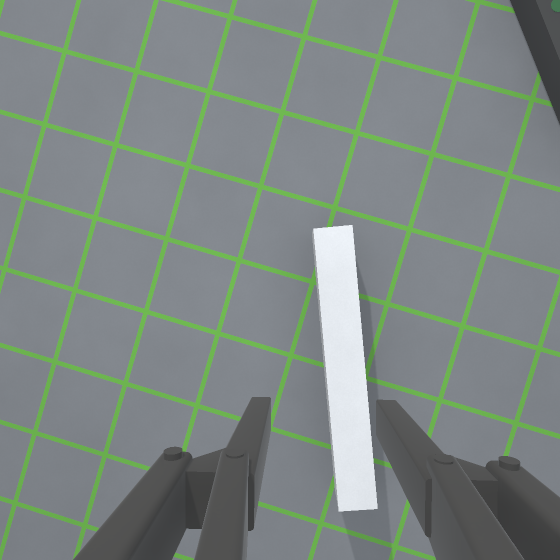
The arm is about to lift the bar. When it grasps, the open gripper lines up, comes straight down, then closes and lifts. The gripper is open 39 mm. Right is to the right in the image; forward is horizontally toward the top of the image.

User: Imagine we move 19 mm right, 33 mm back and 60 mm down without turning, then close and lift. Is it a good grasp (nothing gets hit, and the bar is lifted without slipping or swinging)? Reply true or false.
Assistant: true
